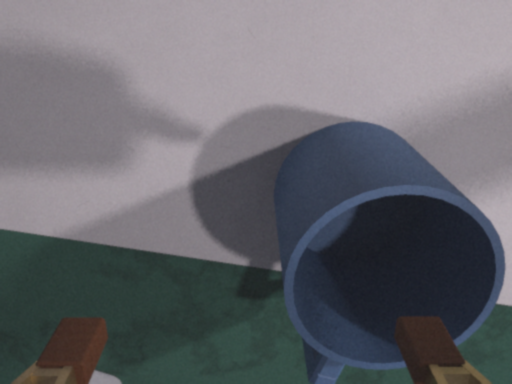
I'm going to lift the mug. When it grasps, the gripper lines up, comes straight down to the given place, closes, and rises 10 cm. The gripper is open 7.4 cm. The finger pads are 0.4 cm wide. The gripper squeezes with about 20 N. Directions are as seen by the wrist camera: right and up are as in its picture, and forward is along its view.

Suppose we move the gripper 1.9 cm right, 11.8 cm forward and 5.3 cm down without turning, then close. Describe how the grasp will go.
A finger catches its edge, and pushes it aside.

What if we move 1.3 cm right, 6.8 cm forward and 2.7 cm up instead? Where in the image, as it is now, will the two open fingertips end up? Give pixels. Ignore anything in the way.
(194, 211) and (374, 210)

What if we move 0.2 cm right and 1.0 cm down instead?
(113, 365) and (400, 364)

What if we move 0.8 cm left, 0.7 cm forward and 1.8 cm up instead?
(87, 253) and (359, 252)
